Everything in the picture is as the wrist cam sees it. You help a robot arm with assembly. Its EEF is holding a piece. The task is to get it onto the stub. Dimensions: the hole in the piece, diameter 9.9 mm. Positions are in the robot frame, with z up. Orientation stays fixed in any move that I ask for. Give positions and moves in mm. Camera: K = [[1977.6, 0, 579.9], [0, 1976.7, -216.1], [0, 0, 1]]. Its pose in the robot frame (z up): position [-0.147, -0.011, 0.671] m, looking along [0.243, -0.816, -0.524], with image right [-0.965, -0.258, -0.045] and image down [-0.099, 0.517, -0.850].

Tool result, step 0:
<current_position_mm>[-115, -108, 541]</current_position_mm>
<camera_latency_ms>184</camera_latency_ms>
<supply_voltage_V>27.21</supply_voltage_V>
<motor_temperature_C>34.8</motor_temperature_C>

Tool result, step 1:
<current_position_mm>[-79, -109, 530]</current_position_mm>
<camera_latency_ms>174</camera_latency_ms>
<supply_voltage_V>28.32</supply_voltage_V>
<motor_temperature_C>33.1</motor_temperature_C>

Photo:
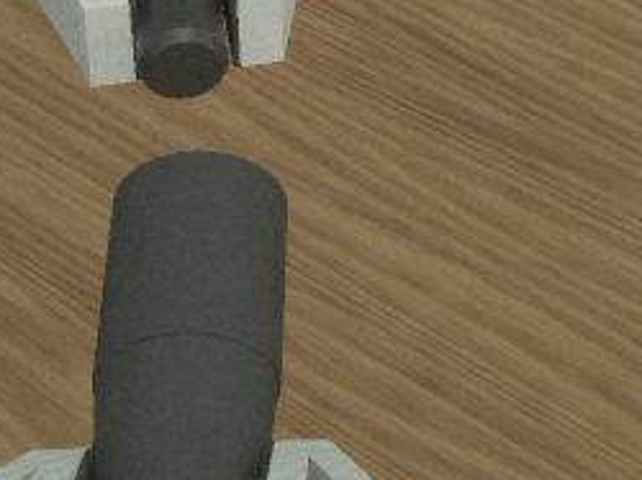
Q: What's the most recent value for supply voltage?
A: 28.32 V
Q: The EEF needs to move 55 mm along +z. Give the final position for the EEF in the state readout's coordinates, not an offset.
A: [-79, -109, 585]
